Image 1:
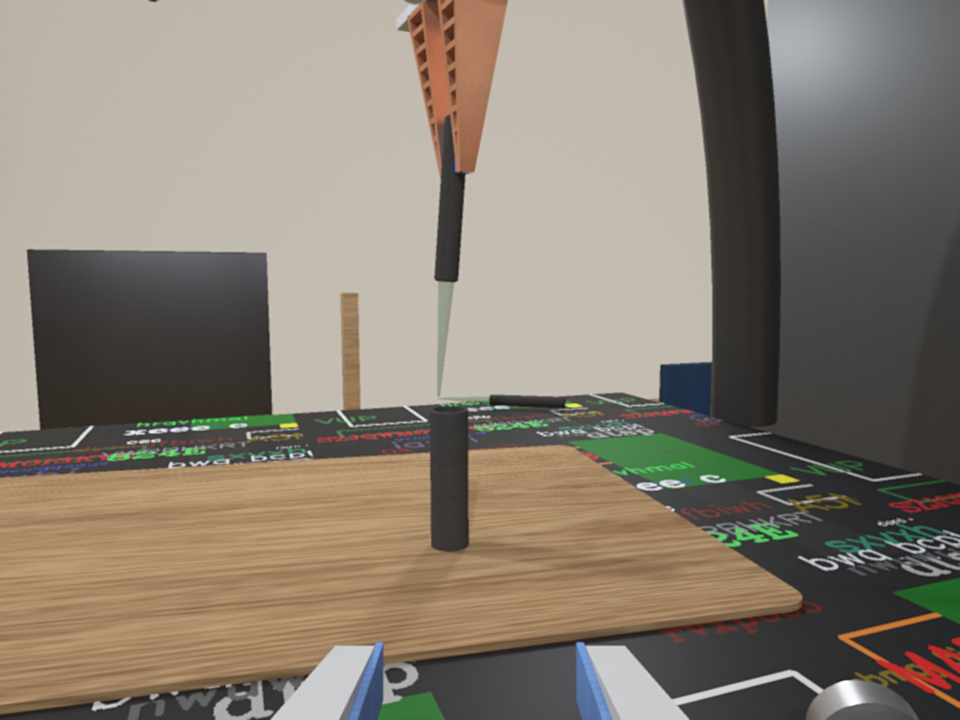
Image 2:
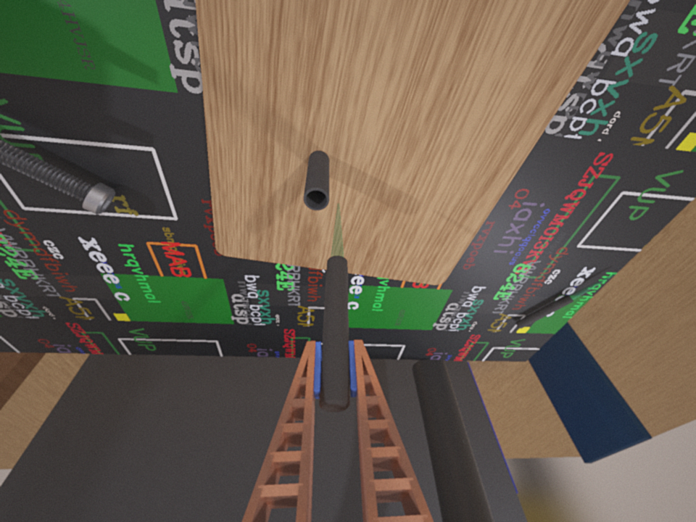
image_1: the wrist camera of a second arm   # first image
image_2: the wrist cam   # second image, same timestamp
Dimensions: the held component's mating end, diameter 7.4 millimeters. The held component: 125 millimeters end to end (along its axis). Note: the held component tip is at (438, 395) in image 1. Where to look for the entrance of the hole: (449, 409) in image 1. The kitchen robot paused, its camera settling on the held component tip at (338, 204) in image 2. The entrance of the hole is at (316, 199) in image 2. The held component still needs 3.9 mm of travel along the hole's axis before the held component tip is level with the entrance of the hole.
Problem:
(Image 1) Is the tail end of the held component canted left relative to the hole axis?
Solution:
no

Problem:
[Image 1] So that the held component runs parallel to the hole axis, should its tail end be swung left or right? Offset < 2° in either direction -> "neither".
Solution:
left

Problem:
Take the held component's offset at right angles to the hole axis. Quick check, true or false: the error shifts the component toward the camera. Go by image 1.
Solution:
False

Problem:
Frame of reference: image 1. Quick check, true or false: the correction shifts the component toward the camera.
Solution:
True

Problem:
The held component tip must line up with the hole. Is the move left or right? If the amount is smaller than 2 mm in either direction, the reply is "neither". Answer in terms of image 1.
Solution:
right

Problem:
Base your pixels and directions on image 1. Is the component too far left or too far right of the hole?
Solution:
left
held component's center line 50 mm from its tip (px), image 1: (445, 287)
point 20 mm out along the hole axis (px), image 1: (448, 364)
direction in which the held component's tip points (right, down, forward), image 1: [-0.07, 0.99, 0.11]
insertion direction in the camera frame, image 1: [0.00, 0.99, 0.11]
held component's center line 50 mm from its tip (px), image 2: (337, 258)
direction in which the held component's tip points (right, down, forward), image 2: [-0.01, -0.72, 0.69]
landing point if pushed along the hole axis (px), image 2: (338, 200)
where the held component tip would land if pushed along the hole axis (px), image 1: (438, 403)
